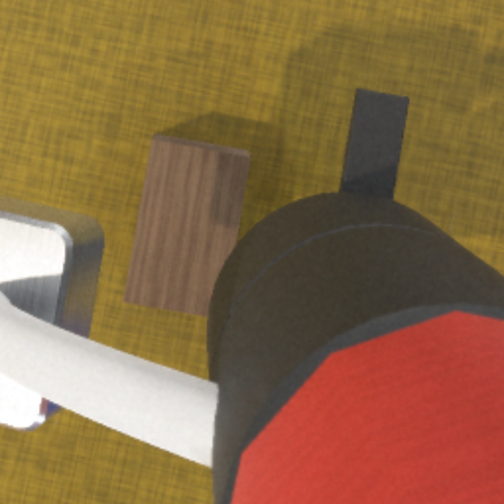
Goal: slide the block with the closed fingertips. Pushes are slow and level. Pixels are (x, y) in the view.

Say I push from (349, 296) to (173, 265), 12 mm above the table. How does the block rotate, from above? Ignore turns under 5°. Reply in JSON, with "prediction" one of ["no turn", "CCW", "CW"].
{"prediction": "CW"}
